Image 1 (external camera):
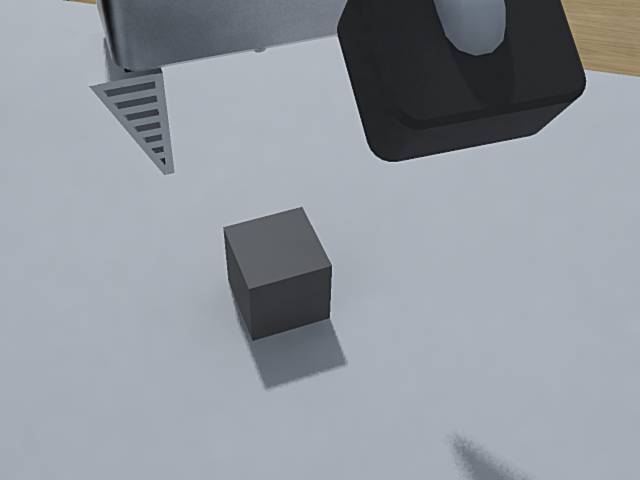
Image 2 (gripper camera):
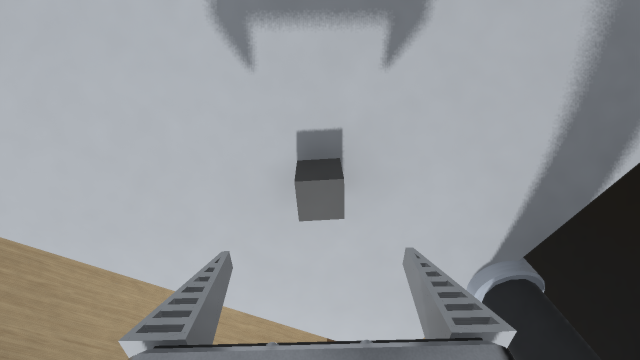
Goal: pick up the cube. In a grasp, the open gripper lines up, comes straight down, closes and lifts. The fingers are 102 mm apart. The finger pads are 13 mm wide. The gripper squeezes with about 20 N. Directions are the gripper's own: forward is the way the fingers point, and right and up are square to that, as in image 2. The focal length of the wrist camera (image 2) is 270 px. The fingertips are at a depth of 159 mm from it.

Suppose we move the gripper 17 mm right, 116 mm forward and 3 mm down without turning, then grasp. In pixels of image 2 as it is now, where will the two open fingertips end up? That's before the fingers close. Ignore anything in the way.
[281, 172] and [386, 170]

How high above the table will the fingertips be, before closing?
13 mm

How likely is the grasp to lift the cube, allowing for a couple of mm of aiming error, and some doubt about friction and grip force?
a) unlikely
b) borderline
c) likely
c

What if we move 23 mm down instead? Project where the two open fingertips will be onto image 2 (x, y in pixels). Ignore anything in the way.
[237, 285] and [398, 282]

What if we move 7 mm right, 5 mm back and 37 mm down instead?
[249, 307] and [408, 303]

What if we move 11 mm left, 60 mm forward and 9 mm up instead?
[235, 192] and [369, 190]

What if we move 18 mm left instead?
[200, 260] and [373, 256]

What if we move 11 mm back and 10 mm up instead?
[222, 262] and [412, 257]

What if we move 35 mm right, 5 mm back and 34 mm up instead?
[285, 216] and [482, 213]

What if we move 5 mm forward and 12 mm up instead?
[229, 237] and [404, 234]

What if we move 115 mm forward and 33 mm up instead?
[259, 137] and [372, 135]
